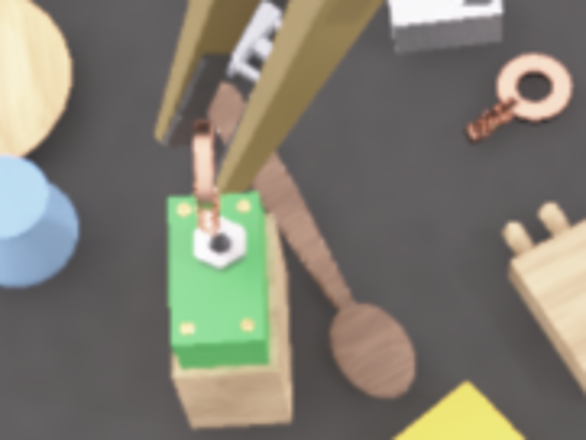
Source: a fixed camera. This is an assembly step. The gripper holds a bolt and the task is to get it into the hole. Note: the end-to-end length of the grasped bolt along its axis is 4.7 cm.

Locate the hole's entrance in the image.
[219, 242]
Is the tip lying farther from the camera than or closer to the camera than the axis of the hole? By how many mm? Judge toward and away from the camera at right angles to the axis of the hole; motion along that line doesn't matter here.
1.1 mm farther
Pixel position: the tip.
[209, 227]
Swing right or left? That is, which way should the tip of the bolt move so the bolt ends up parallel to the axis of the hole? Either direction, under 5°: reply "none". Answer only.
right
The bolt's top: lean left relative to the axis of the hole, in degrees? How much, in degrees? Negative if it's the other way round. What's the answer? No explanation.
-7
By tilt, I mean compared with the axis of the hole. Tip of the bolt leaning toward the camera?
Yes
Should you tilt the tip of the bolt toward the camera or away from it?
away
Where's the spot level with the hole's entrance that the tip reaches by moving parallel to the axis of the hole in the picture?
[213, 240]
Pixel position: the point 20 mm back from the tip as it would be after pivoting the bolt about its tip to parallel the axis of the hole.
[201, 196]
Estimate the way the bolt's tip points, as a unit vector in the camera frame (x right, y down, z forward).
[-0.11, 0.42, 0.90]
